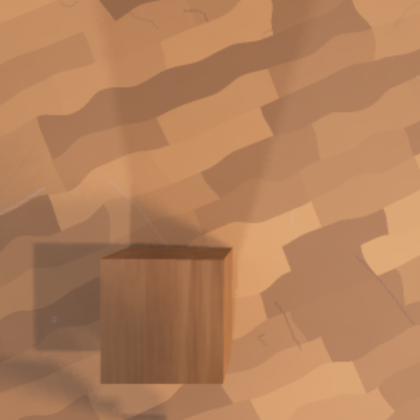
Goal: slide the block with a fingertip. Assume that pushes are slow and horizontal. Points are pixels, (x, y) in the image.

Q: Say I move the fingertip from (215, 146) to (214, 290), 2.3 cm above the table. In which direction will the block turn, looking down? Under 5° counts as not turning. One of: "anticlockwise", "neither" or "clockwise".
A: clockwise
